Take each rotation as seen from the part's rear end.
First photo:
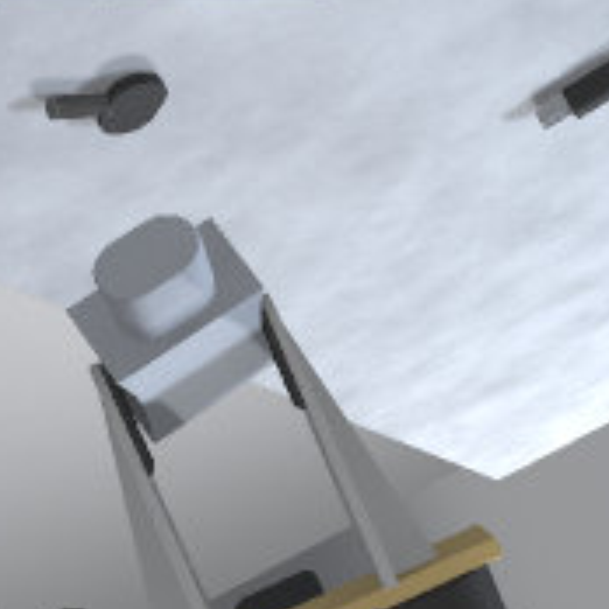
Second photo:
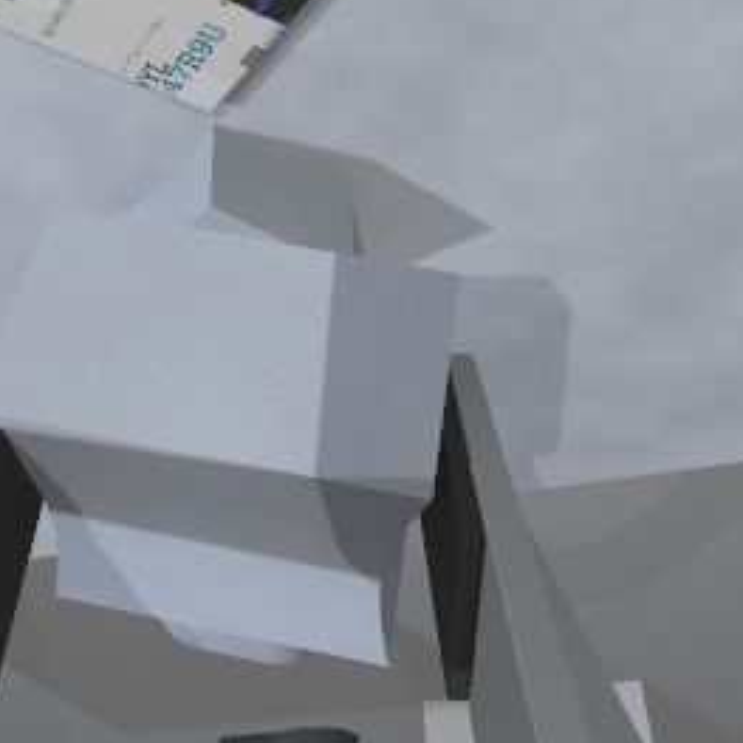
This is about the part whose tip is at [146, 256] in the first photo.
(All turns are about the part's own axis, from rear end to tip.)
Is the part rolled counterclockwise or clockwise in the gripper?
Clockwise
